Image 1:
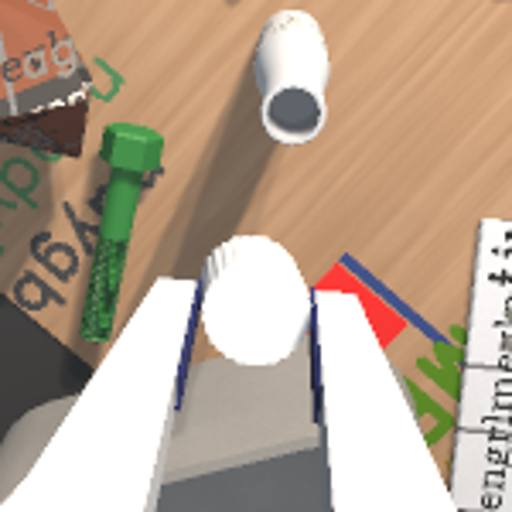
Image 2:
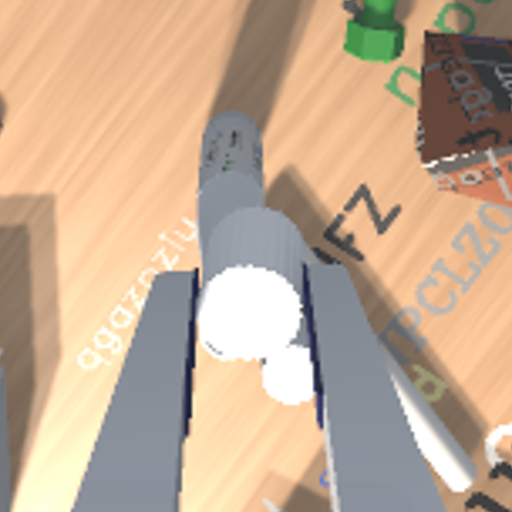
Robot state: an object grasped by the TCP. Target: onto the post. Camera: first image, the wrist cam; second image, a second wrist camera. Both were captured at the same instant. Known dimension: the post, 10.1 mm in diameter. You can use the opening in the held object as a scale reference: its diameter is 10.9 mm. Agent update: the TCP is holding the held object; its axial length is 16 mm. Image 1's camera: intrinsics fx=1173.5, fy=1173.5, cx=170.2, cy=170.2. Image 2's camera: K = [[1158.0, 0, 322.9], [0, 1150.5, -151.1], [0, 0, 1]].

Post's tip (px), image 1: (293,113)
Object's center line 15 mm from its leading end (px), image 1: (256,310)
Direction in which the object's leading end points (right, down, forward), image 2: [0.01, -0.22, 0.98]
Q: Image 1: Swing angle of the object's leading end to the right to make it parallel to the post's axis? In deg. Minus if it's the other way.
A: 5
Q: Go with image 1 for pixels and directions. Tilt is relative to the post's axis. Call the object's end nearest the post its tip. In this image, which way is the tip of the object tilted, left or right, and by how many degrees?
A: Left, 5 degrees
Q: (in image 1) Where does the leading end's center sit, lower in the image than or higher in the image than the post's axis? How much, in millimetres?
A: Lower, 22.5 mm
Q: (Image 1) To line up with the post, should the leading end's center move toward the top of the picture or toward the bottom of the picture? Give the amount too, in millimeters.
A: Up, 22.5 mm
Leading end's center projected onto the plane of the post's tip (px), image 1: (252,250)
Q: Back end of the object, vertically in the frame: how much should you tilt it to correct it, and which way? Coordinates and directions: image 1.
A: 5°, down
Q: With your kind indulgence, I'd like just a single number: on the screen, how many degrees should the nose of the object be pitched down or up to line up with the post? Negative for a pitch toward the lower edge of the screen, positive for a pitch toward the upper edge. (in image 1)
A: +5°
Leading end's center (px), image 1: (249,284)
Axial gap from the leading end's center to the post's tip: 17.0 mm
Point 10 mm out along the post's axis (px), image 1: (293,126)
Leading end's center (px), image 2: (256,250)
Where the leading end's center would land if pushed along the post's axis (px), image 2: (254,203)
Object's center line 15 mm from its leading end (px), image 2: (249,309)
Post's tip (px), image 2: (229,332)
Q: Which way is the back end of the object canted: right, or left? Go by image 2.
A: It's canted left.
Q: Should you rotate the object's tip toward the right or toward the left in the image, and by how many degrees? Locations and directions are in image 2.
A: Toward the left, 5°
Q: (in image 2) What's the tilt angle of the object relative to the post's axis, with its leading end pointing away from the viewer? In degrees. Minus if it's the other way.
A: -6
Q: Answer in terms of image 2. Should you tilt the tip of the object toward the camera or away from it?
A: away
